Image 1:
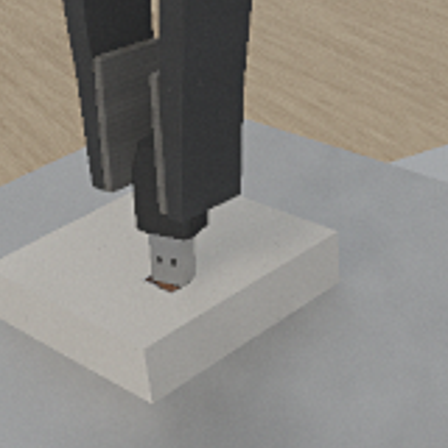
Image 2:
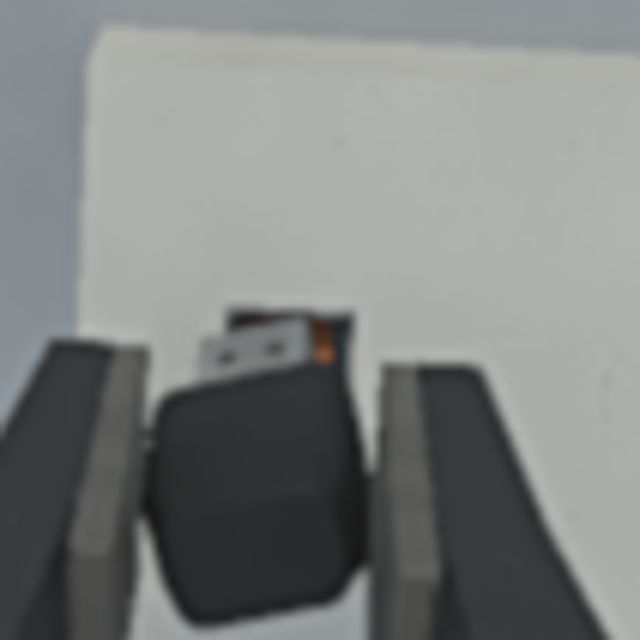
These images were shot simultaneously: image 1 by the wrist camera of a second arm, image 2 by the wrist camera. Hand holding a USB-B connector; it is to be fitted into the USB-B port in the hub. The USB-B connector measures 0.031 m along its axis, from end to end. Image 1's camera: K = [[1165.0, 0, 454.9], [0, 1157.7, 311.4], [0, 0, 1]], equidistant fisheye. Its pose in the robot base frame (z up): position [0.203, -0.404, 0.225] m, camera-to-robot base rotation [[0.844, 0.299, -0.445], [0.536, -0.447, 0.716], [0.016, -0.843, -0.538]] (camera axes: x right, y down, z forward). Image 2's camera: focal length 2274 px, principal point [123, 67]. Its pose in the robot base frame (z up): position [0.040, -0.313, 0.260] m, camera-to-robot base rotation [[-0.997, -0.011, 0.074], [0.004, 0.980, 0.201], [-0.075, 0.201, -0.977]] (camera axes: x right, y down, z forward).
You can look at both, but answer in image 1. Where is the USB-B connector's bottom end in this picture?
[176, 276]
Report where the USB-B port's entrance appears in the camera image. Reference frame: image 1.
[171, 278]
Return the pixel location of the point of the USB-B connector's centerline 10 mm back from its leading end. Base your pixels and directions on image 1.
[173, 235]
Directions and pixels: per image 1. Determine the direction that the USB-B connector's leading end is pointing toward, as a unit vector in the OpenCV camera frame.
[-0.04, 0.86, 0.51]
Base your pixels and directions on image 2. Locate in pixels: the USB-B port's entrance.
[287, 365]
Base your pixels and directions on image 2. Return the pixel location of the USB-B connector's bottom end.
[264, 371]
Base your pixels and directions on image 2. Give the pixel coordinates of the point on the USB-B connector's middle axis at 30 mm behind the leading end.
[254, 552]
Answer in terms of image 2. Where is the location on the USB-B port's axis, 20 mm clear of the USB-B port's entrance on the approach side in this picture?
[285, 465]
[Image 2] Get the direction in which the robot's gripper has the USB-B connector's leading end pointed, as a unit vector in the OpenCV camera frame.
[0.08, -0.24, 0.97]
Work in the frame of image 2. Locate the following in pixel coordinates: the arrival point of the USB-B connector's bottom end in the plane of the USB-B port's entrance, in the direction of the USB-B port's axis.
[264, 367]
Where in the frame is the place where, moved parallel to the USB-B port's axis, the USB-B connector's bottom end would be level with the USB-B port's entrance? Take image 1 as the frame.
[177, 280]
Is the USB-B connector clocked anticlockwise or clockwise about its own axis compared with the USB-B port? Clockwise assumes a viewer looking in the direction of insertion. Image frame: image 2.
anticlockwise
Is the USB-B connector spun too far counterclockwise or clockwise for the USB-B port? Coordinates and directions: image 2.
Counterclockwise
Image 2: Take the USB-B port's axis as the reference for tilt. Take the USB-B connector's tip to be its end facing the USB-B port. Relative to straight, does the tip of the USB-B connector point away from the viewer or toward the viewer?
toward
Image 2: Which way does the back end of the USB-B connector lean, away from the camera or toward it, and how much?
Away from the camera, 2 degrees.
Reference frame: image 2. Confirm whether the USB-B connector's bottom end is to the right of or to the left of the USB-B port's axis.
left
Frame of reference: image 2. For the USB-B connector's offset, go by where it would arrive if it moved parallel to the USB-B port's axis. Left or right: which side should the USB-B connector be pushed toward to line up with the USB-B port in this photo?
right
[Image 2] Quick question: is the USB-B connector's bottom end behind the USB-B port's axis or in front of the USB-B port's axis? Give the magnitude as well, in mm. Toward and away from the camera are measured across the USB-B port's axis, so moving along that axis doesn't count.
behind, 0.2 mm
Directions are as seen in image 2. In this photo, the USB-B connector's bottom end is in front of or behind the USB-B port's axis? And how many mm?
behind, 0.2 mm
